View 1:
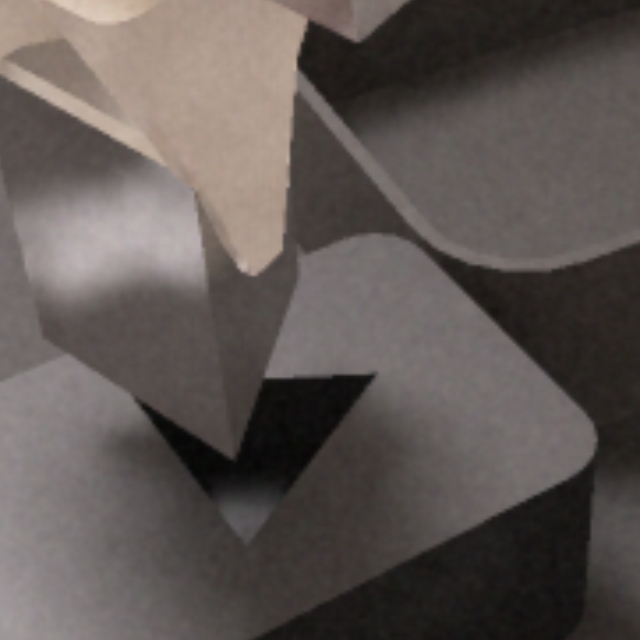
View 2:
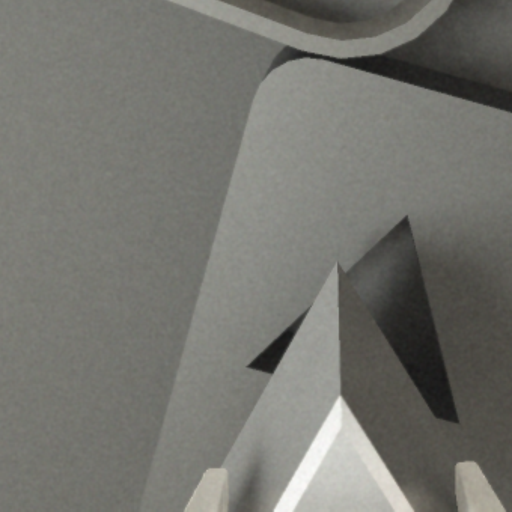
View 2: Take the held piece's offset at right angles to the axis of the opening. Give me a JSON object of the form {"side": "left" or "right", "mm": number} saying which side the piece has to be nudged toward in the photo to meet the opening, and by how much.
{"side": "right", "mm": 5}
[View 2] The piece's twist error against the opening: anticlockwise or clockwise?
The twist error is anticlockwise.
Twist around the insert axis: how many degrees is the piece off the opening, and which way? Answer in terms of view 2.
17°, counterclockwise
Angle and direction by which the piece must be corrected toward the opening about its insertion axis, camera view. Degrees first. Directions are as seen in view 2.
17° clockwise
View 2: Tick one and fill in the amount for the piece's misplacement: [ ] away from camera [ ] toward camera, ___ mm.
Away from camera, 3 mm
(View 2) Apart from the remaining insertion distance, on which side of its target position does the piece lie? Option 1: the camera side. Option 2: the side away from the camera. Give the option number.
2
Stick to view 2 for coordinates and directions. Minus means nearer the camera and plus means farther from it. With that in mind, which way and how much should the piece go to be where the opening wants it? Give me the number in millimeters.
-3 mm
